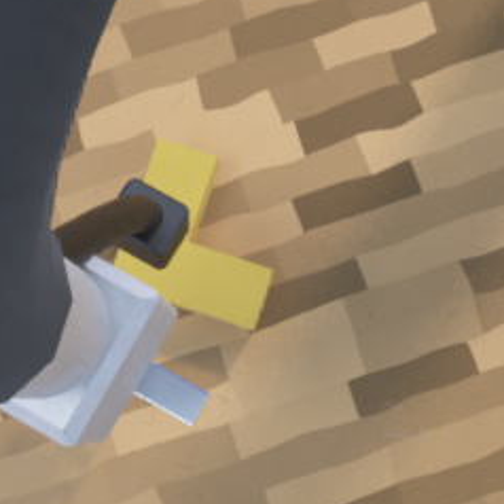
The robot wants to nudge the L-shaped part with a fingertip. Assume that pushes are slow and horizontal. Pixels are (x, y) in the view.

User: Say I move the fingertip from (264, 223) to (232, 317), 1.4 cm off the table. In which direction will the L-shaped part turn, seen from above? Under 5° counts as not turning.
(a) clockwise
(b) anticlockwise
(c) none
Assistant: a
